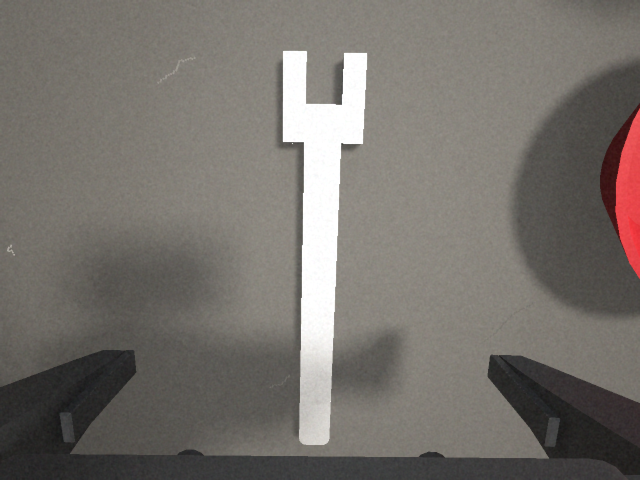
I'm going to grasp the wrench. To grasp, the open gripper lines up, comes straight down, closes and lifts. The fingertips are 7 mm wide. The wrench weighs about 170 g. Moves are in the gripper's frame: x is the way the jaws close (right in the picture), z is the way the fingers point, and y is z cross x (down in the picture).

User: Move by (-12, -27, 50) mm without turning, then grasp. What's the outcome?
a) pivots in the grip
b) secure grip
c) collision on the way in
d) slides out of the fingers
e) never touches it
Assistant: b

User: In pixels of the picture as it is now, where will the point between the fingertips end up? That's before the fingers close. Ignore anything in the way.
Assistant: (285, 238)

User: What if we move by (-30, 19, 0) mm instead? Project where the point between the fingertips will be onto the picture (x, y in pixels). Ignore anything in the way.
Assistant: (213, 419)

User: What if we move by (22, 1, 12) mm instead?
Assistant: (380, 346)

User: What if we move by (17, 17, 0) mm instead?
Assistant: (368, 416)
